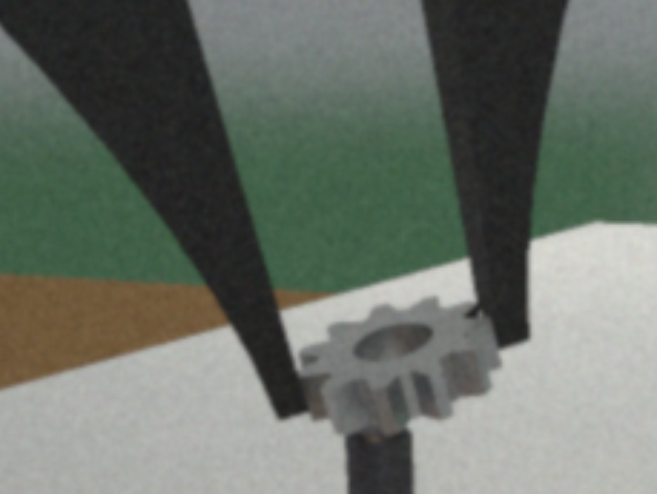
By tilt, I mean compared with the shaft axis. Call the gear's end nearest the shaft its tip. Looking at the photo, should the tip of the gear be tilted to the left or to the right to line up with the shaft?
To the left.
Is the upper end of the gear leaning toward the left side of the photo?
Yes
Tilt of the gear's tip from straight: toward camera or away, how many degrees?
Away, 14°
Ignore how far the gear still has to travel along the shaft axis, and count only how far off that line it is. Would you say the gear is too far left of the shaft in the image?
No
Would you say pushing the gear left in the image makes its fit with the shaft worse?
No
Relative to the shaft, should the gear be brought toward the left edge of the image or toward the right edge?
It should be brought toward the left edge.
